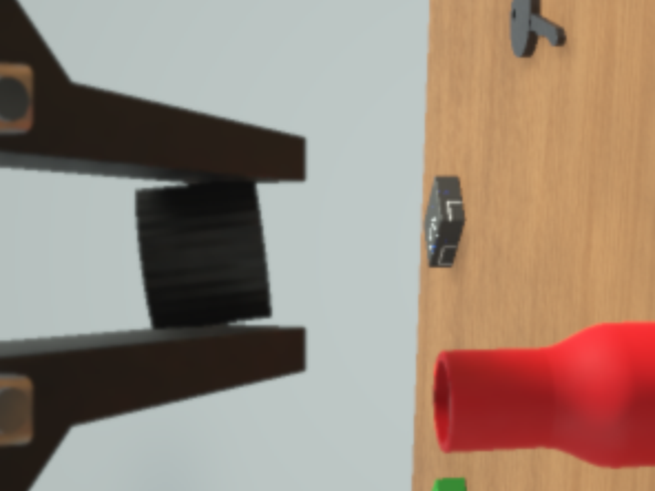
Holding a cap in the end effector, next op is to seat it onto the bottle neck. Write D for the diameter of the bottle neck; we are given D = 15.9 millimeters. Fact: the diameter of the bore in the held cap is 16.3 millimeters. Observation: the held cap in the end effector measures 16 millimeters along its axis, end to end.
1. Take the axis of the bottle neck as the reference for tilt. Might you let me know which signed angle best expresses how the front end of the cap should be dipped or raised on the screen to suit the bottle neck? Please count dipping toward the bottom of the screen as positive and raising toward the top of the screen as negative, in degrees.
+7°
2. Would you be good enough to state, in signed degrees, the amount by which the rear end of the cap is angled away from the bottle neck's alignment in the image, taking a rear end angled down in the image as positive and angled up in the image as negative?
+7°
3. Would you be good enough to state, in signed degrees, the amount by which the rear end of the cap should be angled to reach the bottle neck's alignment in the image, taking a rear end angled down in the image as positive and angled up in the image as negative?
-7°
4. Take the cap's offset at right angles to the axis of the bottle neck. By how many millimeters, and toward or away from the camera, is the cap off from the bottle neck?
3.5 mm toward the camera.
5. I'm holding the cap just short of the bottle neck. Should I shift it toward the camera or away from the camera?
I should shift it away from the camera.
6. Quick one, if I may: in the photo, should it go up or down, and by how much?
Down, 23.7 mm
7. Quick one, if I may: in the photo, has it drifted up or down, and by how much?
Up, 23.7 mm
